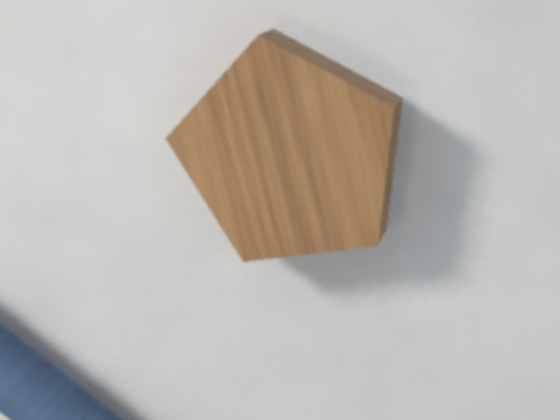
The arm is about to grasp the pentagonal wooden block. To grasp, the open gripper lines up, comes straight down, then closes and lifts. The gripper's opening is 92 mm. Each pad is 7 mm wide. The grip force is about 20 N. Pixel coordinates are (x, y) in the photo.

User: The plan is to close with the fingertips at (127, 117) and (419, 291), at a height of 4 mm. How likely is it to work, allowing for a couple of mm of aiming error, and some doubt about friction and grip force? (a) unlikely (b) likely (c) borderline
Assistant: a
